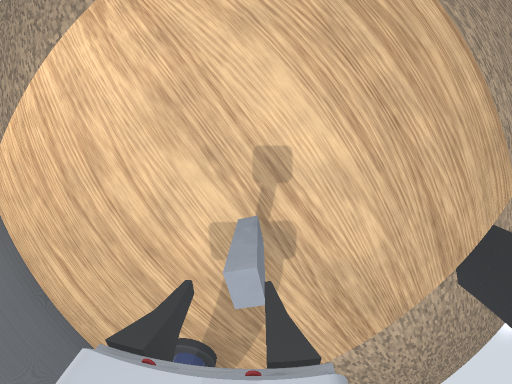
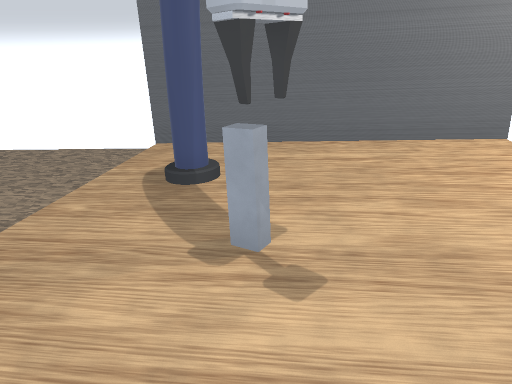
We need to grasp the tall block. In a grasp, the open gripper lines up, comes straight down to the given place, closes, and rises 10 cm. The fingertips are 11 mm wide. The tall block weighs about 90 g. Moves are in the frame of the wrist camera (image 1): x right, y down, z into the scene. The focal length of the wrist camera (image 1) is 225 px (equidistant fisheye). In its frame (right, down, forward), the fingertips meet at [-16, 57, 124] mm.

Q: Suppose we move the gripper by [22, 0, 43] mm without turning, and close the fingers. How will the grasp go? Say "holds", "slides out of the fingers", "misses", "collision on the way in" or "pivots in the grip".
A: collision on the way in

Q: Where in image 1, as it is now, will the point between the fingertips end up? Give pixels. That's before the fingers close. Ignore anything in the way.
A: [263, 264]

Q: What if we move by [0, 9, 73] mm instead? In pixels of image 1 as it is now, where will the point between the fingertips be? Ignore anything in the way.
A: [237, 264]

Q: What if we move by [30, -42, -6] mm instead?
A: [281, 220]
